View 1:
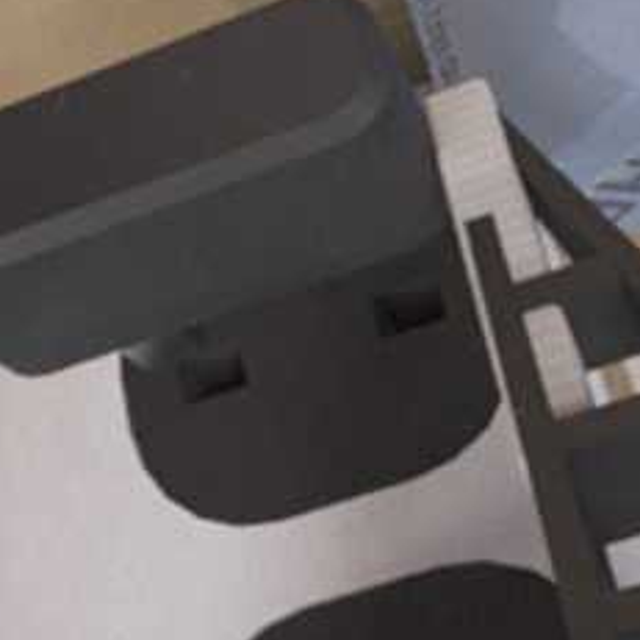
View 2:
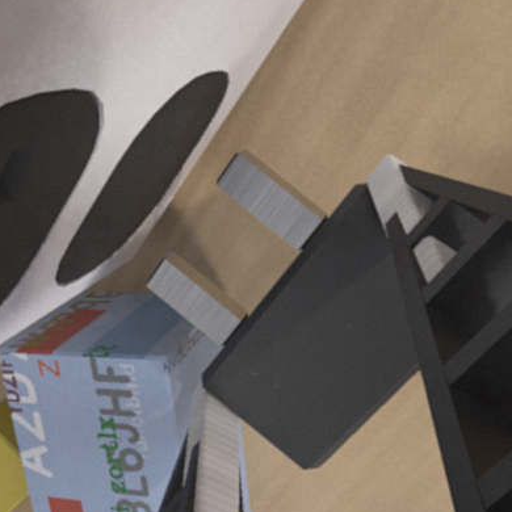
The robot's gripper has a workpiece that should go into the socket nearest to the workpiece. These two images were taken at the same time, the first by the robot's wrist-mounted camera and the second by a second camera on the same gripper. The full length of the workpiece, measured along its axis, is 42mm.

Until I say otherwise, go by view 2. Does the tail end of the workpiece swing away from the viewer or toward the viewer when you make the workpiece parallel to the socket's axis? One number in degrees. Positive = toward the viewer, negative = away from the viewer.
0
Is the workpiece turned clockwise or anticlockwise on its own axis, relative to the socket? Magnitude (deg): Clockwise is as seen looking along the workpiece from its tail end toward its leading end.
0°
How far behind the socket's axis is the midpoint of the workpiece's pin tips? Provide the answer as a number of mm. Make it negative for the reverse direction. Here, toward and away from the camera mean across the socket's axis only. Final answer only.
0
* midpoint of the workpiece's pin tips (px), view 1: (277, 310)
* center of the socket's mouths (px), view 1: (308, 340)
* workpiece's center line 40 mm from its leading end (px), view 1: (110, 146)
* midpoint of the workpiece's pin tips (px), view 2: (192, 218)
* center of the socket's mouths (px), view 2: (144, 182)
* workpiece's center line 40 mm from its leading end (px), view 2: (385, 375)
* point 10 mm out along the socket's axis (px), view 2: (192, 220)
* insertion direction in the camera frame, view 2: [-0.78, -0.63, 0.03]
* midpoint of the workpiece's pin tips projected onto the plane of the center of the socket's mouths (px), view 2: (145, 181)
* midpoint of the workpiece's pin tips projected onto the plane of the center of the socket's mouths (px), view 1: (306, 338)
